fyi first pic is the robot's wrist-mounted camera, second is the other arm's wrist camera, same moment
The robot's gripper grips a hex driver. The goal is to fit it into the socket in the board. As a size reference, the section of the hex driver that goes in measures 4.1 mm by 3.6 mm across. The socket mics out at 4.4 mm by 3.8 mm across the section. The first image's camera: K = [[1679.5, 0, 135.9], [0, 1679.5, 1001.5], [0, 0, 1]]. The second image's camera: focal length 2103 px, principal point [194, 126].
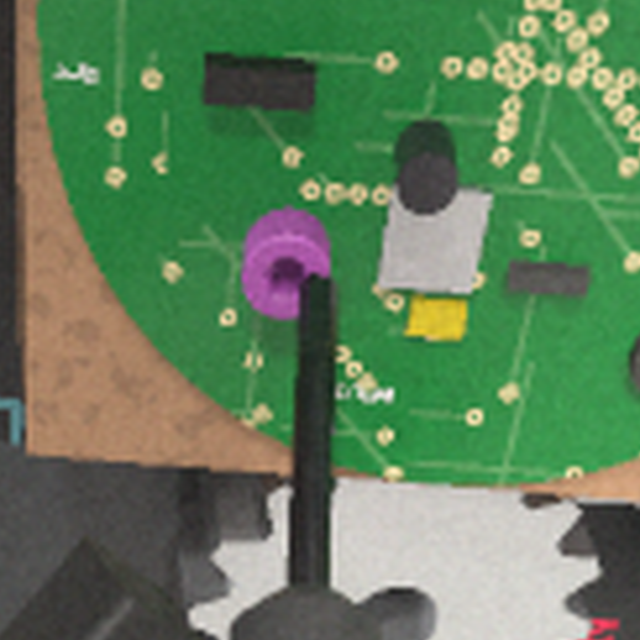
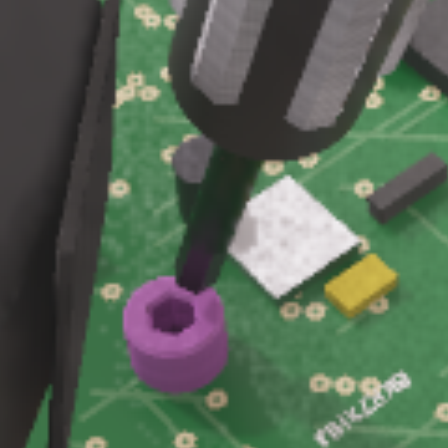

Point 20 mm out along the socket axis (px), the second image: [148, 170]

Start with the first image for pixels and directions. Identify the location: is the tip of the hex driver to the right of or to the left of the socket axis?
Right
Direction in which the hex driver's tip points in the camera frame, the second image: [-0.13, 0.42, 0.90]
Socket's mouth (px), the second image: [172, 313]

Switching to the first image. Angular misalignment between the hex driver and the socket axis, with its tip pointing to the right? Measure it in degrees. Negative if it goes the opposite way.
1.9

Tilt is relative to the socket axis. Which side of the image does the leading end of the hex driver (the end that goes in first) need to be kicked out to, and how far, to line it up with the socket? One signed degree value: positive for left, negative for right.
1.9°
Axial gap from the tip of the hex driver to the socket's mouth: 2 mm
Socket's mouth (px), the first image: [286, 279]
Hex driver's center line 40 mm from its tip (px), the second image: [266, 75]
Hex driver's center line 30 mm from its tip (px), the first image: [309, 537]
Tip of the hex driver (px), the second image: [194, 274]
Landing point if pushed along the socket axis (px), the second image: [196, 288]
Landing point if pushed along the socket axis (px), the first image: [319, 275]

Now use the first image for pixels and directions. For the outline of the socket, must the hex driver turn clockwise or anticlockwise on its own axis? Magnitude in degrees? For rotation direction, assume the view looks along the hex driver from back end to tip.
0.0 deg
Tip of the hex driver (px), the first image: [319, 285]

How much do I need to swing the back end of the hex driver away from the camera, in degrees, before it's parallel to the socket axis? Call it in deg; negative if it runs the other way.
-20.2

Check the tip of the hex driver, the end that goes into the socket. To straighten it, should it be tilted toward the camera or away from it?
Away from it
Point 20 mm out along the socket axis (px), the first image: [284, 385]
